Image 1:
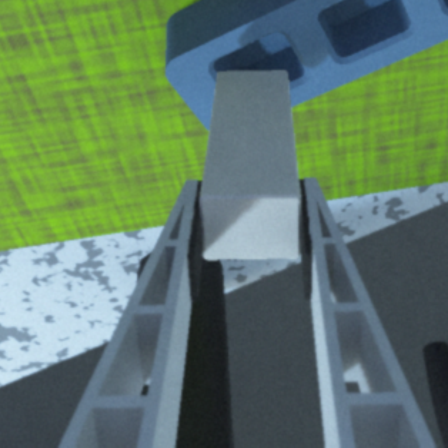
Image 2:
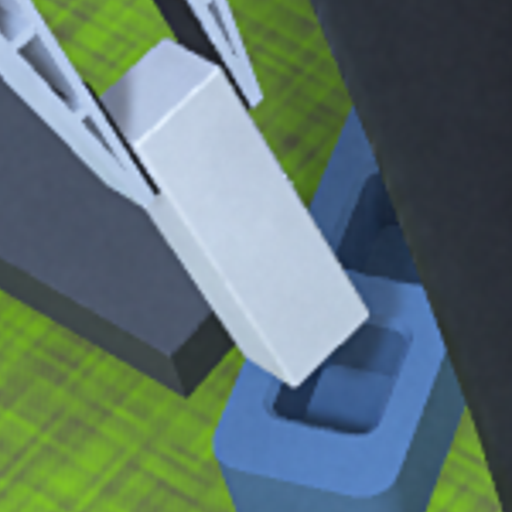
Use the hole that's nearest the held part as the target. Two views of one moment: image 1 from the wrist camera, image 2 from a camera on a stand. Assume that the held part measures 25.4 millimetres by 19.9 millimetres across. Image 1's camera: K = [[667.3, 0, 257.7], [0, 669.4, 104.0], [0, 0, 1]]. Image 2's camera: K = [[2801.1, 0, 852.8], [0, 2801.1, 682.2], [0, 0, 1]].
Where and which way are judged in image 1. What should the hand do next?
Tilt the held part's rear end 3.2° to the right and 16.0° away from the viewer, pivoting on its tip. Twist it 26.5° anticlockwise, as seen from its rear end. Move the held part 4 mm to the right and 3 mm away from the viewer. Then slide it straight in.
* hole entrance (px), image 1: (259,71)
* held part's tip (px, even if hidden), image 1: (252,95)
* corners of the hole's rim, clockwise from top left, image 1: (209,65), (281,32), (308,77), (240,108)
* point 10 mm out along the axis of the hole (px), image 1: (262,88)
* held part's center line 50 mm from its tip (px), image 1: (251,166)
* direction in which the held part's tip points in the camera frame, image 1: [0.00, -0.43, 0.90]
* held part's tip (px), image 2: (307,335)
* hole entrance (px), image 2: (338,369)
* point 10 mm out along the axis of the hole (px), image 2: (331,345)
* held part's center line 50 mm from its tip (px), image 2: (214,190)
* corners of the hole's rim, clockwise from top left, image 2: (310,306), (408,328), (367,433), (267,410)
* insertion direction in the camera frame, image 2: [-0.01, 0.45, 0.89]
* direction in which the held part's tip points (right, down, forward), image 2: [0.25, 0.53, 0.81]
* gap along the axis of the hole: 16 mm
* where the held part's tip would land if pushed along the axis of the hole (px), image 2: (319,374)
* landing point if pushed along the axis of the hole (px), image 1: (249,67)
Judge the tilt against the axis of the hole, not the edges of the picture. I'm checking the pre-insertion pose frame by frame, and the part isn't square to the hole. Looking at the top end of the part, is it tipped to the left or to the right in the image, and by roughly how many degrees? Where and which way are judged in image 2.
To the left, about 12.1°
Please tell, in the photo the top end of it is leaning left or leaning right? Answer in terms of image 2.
left
